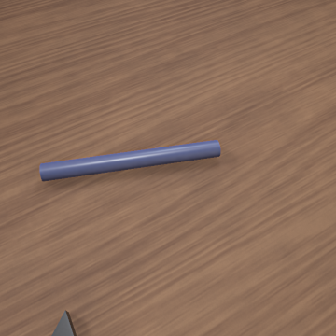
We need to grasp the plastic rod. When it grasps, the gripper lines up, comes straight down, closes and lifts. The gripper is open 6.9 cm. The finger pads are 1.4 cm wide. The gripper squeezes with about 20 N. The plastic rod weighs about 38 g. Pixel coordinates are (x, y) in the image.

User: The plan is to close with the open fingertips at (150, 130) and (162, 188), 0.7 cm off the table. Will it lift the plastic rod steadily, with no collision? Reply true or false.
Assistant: true
